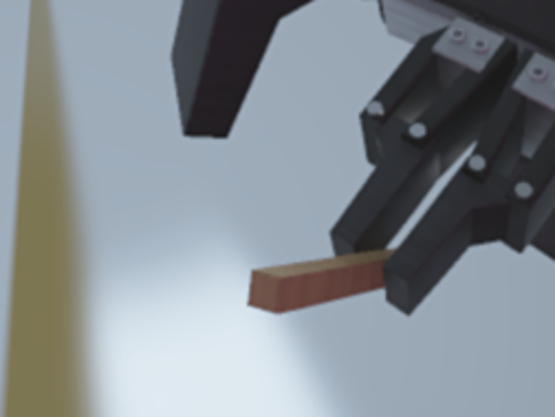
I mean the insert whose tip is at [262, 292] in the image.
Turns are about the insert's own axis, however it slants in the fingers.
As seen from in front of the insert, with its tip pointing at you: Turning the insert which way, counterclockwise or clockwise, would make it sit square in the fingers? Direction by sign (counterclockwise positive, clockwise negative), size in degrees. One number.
-19
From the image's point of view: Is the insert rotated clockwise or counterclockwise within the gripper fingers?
Counterclockwise
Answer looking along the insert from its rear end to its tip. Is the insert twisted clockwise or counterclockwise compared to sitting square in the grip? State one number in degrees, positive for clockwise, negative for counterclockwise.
19
